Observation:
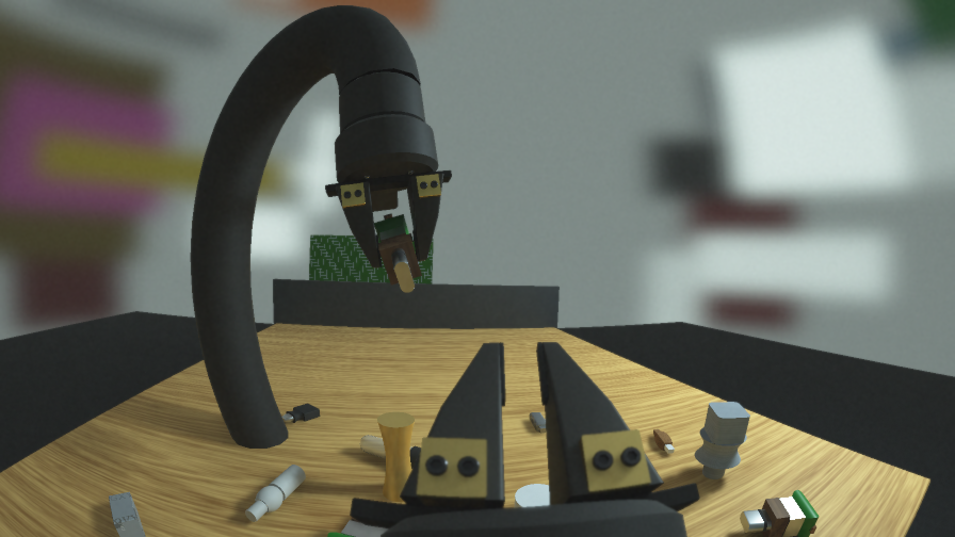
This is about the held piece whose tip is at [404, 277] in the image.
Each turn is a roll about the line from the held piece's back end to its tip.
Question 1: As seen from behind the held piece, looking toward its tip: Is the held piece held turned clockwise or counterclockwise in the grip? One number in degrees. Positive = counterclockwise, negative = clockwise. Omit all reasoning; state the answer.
-10
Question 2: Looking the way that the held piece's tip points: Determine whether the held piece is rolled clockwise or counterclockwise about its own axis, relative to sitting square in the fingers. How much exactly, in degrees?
10° clockwise
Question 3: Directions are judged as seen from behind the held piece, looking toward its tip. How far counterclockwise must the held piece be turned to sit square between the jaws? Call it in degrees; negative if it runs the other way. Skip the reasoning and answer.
+10
